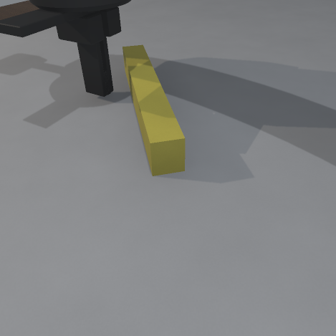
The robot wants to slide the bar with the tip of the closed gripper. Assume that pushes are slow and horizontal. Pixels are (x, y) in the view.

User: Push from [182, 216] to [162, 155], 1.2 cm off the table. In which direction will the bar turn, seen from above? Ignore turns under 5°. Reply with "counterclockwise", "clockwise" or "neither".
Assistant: neither
